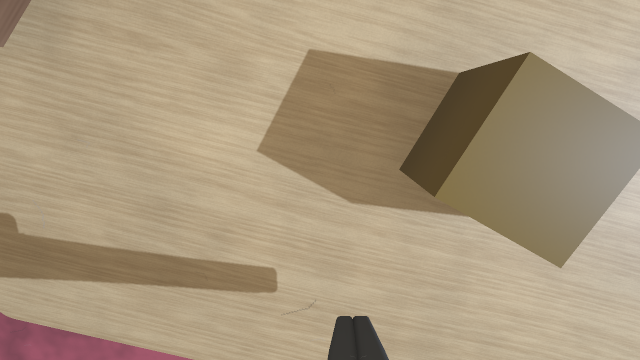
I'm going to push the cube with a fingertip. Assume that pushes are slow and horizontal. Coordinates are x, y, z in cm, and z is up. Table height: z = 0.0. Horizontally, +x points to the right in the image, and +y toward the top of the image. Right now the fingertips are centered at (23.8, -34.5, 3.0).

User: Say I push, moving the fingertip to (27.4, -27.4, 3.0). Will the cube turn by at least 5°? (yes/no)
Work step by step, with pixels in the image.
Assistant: The push goes from (352, 327) to (455, 157).
In the image, it goes mostly up.
The center of mass is at (502, 156). Projected to the push's height, it's at (511, 158).
The push's line passes left of the center of mass.
Pushing up, left of the center of mass, turns it clockwise.
Answer: yes

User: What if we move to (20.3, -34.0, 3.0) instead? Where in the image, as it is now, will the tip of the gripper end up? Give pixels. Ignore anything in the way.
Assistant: (268, 315)

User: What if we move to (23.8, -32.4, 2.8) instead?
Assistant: (353, 278)

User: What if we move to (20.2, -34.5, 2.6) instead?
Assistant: (269, 320)
